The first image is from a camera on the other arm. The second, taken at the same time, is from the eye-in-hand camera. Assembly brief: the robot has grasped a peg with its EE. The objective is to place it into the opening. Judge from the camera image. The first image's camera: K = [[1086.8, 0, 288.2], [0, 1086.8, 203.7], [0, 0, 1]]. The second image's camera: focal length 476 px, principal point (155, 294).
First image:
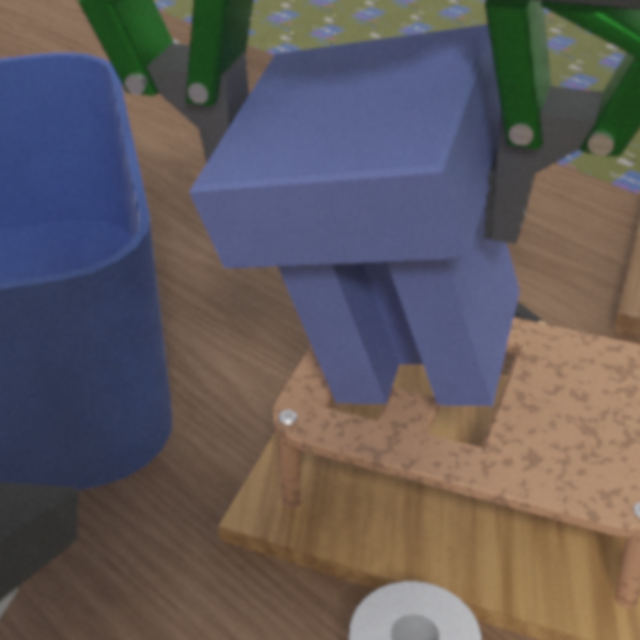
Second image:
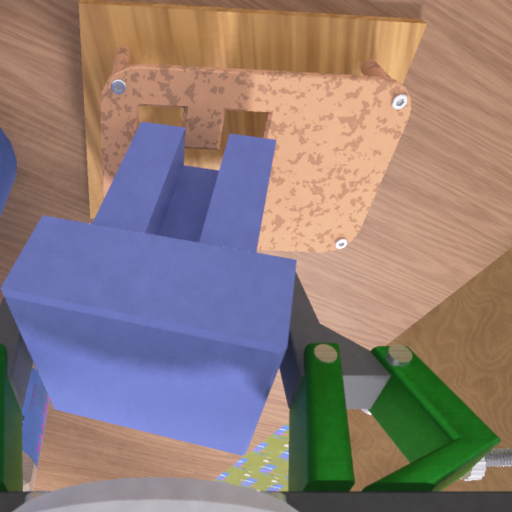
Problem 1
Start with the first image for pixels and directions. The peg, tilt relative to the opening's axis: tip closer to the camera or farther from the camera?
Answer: farther
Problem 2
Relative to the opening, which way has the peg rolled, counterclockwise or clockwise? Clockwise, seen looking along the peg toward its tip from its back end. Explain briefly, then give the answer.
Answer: Across its tip, its midline runs from (361, 348) to (504, 348)
Matched to the opening, that would run from (363, 346) to (503, 351)
So it's rolled about 3° counterclockwise
Answer: counterclockwise
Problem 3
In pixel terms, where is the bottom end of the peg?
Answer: (430, 348)
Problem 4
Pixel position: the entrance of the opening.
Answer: (424, 373)
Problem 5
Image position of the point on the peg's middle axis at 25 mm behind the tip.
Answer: (404, 271)
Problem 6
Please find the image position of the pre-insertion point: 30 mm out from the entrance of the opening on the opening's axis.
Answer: (428, 275)
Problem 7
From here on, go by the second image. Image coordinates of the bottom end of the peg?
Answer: (203, 182)
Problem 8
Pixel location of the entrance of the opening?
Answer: (197, 168)
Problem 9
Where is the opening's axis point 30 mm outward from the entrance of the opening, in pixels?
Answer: (204, 223)
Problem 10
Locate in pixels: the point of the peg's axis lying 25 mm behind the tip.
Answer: (186, 239)
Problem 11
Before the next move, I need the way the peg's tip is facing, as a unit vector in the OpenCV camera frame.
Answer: [0.25, -0.77, 0.58]
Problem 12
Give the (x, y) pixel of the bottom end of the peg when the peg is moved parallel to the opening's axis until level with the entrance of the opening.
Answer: (201, 169)
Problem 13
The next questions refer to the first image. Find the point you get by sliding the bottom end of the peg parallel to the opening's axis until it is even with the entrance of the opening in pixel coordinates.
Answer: (429, 375)
